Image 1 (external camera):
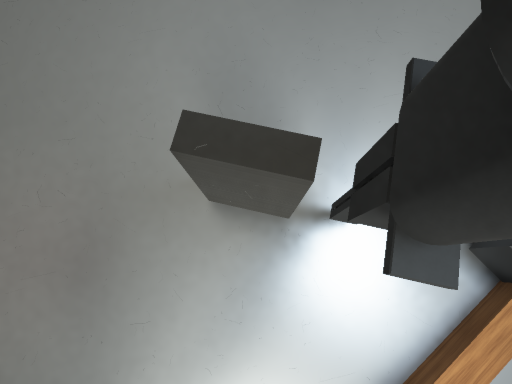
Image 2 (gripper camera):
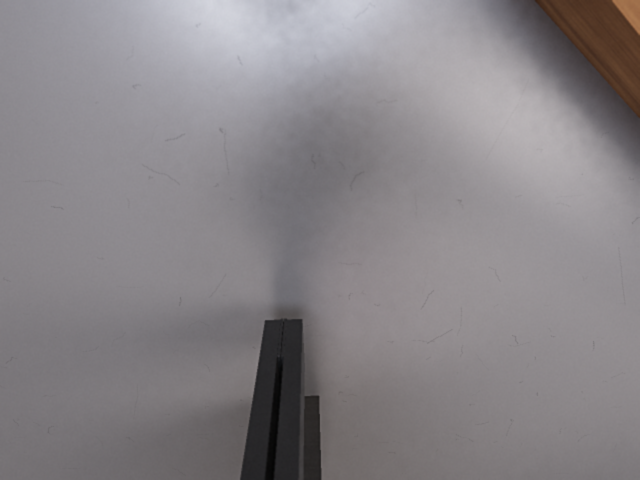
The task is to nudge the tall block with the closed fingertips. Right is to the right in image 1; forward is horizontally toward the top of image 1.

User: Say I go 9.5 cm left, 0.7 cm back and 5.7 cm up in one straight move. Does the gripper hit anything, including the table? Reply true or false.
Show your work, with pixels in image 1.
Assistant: Path of the gripper's tip: (343, 214) to (199, 209)
Height above the table: 1.0 cm to 6.6 cm
After 3.3 cm, a finger hits the tall block at (320, 140).
Answer: true
